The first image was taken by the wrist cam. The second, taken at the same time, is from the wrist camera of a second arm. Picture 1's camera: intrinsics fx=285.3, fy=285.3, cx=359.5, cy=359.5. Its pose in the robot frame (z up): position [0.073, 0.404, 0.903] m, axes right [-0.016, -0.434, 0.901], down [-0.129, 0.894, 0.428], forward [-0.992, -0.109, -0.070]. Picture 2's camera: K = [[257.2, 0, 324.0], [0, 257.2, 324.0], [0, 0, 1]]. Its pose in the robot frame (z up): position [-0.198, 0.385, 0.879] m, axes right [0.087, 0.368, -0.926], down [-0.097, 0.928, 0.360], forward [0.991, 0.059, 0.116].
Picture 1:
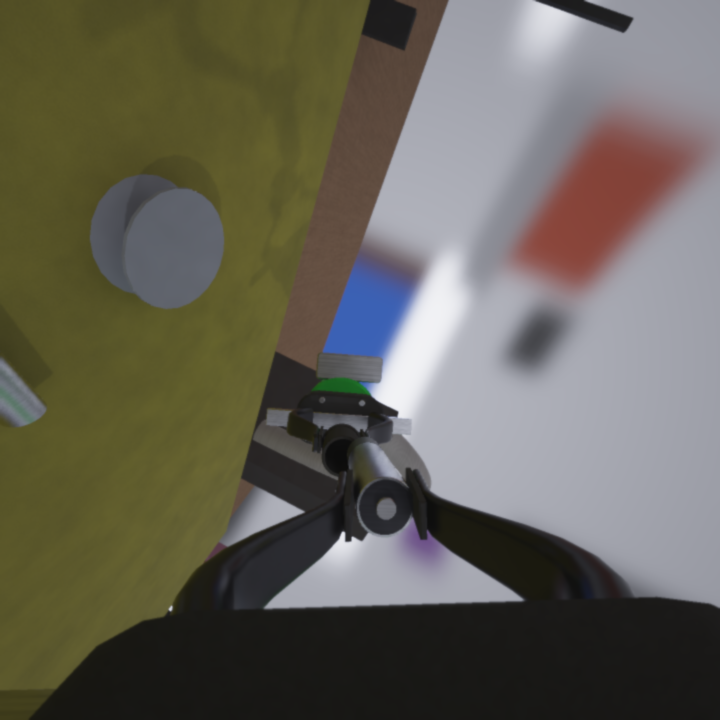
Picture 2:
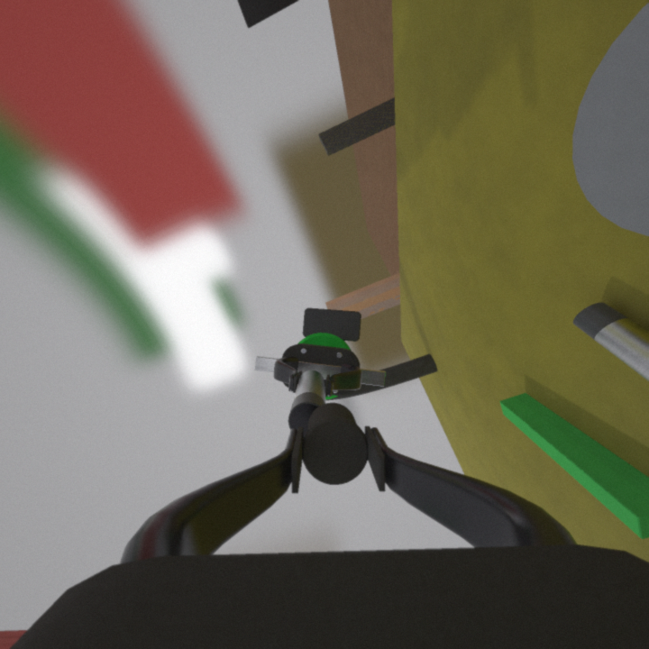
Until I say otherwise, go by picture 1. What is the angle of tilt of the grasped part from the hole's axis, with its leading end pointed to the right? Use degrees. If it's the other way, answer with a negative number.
-1
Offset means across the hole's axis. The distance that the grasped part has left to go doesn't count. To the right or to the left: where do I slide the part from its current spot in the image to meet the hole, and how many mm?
To the left, 11.6 mm
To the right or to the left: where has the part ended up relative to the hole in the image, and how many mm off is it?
To the right, 11.6 mm
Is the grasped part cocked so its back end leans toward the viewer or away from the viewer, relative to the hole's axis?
toward
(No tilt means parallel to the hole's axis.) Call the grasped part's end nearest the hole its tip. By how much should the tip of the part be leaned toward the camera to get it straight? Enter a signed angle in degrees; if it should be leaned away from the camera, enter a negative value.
3°
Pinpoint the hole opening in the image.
(342, 456)
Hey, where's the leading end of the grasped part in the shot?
(364, 454)
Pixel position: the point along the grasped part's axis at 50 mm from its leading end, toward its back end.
(378, 489)
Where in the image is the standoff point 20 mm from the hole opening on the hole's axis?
(343, 470)
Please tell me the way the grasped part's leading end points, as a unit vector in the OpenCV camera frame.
[-0.09, 0.08, 0.99]
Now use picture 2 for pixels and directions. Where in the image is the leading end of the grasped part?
(307, 421)
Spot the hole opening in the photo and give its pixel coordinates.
(332, 426)
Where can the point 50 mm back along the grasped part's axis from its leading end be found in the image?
(311, 388)
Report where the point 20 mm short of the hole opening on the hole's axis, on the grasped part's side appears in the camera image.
(330, 411)
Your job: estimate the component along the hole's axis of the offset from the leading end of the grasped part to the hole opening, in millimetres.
0.7 mm
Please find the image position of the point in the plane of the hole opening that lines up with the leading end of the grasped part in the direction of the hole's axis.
(307, 421)
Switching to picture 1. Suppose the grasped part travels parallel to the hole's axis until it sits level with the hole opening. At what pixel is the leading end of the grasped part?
(364, 453)
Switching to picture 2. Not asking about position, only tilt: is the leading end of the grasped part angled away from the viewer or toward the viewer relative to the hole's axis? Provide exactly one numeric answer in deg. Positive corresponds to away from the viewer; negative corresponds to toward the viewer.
4
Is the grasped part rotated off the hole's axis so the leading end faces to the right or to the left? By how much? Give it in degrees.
0°
